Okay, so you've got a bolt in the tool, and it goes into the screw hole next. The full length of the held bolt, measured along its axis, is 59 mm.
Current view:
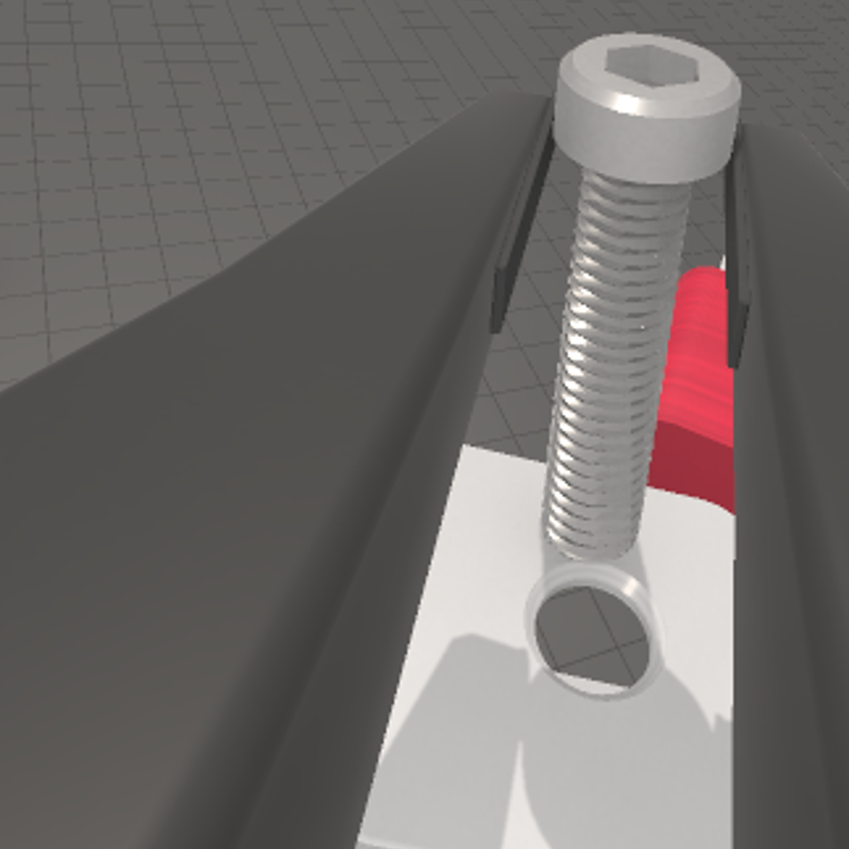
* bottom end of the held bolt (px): (589, 524)
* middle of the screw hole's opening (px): (596, 626)
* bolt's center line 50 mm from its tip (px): (640, 147)
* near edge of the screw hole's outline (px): (578, 680)
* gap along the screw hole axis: 1 mm
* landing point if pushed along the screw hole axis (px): (587, 530)
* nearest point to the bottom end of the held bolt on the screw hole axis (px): (598, 620)
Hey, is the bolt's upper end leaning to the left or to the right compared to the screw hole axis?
left
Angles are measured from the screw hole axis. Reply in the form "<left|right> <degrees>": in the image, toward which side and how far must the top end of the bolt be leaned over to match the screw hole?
right 8.7
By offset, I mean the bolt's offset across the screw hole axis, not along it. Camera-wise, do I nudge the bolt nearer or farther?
nearer
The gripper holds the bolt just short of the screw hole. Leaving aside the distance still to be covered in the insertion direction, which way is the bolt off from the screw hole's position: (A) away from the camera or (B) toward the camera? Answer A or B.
A
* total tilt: 8.7°
